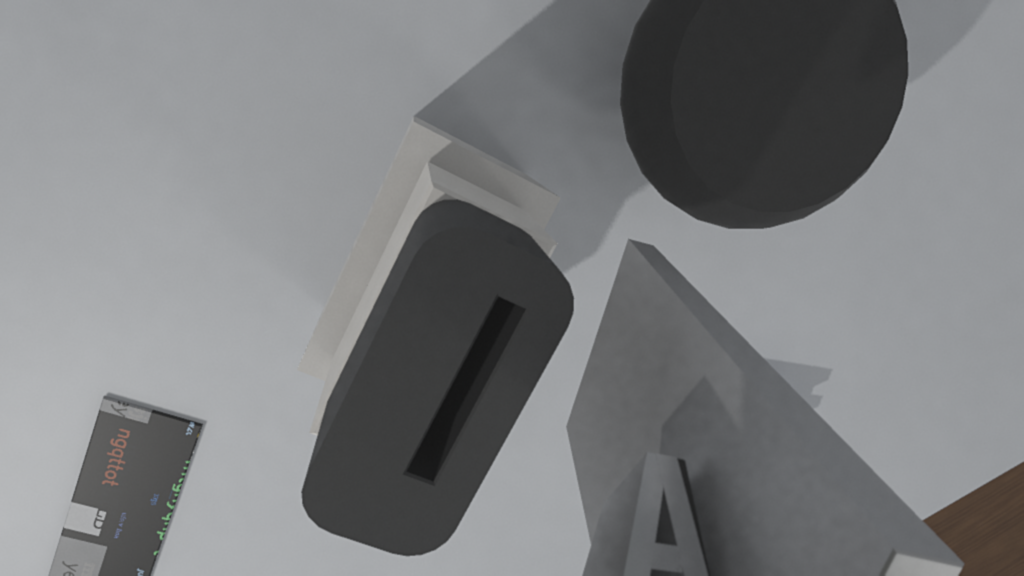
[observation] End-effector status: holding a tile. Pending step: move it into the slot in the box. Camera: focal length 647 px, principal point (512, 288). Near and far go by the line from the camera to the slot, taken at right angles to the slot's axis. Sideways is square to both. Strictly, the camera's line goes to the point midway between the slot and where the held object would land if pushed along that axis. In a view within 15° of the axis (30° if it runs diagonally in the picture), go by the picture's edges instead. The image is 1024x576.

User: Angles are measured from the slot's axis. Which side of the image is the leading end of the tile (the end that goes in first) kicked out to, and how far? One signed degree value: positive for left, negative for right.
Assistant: -7°
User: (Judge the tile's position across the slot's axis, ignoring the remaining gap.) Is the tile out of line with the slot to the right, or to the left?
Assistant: right
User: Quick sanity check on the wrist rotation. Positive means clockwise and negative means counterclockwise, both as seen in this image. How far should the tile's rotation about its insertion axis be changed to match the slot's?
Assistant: 13°
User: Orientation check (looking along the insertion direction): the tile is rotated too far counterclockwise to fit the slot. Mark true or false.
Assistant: True
